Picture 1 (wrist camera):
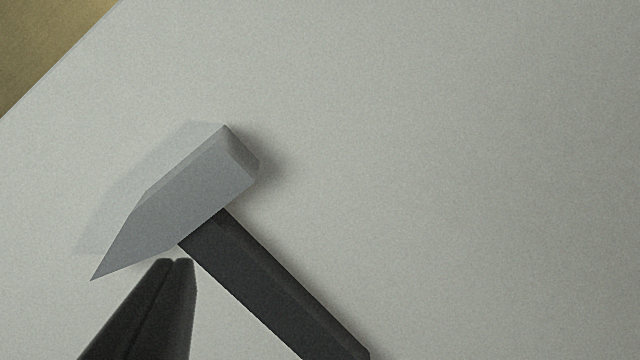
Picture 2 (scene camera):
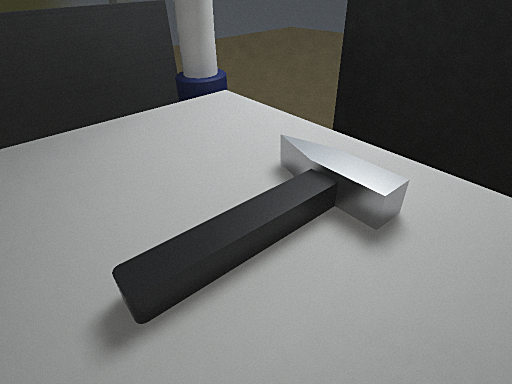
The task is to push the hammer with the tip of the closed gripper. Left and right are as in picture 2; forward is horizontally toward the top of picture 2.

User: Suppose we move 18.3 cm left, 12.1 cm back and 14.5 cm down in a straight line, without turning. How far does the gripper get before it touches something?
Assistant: All the way
